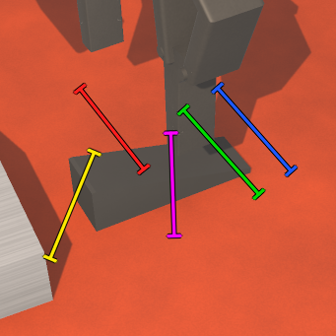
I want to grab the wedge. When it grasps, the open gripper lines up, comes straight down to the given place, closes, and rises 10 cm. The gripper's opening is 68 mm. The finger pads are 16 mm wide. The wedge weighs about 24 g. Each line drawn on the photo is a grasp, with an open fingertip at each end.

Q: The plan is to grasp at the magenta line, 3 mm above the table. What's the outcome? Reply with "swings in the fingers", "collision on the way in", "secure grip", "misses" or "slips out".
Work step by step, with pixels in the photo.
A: Open fingertips: [170, 133] and [174, 235]
Way in: clear.
The fingers overlap it by 13 mm from their tips.
Width at the pads: 32 mm
Once gripped, the pads press on it head-on.
Weight: about 24 g
Center of mass: [142, 178], 14 mm horizontally from the middle of where it's gripped
The pads can hold that.
Answer: secure grip
